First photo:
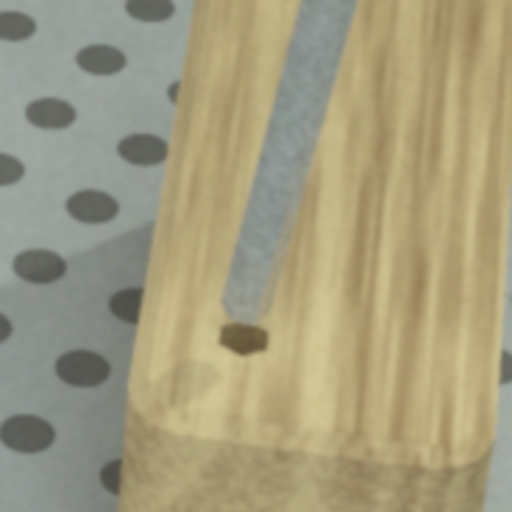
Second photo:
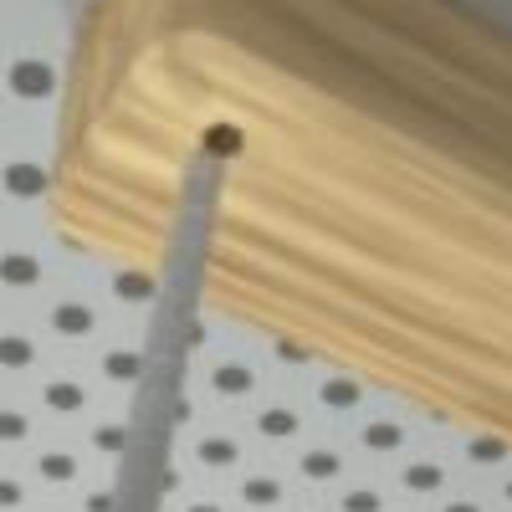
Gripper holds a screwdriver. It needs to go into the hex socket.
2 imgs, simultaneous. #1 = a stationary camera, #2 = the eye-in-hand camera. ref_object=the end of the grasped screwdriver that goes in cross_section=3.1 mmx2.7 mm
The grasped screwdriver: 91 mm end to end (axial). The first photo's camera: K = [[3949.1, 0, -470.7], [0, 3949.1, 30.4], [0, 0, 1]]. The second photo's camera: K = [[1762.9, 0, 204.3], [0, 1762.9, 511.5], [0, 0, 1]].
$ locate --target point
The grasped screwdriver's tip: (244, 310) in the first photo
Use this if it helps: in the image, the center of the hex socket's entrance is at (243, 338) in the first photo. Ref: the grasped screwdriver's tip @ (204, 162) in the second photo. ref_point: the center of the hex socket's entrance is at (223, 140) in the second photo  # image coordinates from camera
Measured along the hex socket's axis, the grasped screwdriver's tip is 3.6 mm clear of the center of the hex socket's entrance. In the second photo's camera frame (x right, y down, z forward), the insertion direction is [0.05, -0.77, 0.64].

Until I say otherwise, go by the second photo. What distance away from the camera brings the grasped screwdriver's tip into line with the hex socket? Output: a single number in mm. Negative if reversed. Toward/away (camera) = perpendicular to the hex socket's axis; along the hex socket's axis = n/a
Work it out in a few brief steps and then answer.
The second photo: tip at (204, 162), hex socket at (223, 140)
The first photo: tip at (244, 310), hex socket at (243, 338)
Let g be the gap along the axis, d the offset away from the second photo's camera, and s the offset to the right in the second photo
s ≈ -1.3 mm
In the second photo it looks 1.6 mm out along the axis: 0.62 g + 0.79 d + 0.01 s = 1.6
In the first photo it looks -0.1 mm across the axis (right is positive): 0.9 d - 0.44 s = -0.1
Solving: g = 3.6 mm, d = -0.7 mm
Answer: +0.7
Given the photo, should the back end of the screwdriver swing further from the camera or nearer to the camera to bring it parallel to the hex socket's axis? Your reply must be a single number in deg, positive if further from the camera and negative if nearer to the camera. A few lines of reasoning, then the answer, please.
If it were straight, the screwdriver would be seen about 39° from end-on
It's seen about 44° from end-on
Its back end leans 44 - 39 = 5° further from the camera, so its tip points nearer to the camera
Answer: -5
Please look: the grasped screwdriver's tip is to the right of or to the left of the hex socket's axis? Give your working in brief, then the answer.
Tip at (204, 162), hex socket at (223, 140)
Gap along the axis ≈ 3.6 mm
Pushed straight in, it lands at (206, 130)
Its miss has a component of 17.2 px to the left
Scale that way ≈ 13.6 px/mm
Offset = 17.2 / 13.6 = 1.3 mm
Answer: Left
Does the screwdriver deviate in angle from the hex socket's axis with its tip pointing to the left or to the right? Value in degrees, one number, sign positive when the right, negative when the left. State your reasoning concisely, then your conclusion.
Tip at (204, 162)
30 mm back along its center line: (136, 496)
If it were straight, that would be at (181, 475)
The difference has a component of 43.5 px to the left
At about 16.2 px/mm, that's 43.5 / 16.2 = 2.7 mm
Its back end leans asin(2.7 / 30) = 5° that way, so its tip points to the right
Answer: +5
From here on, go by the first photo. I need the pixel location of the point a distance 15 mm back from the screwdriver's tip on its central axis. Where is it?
(292, 134)
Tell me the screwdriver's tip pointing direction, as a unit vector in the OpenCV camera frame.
[-0.07, 0.75, 0.66]
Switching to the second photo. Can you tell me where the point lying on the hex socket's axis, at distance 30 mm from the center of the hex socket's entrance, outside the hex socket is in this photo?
(203, 441)
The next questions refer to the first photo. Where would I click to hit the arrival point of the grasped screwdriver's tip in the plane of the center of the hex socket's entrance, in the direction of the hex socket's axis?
(240, 353)
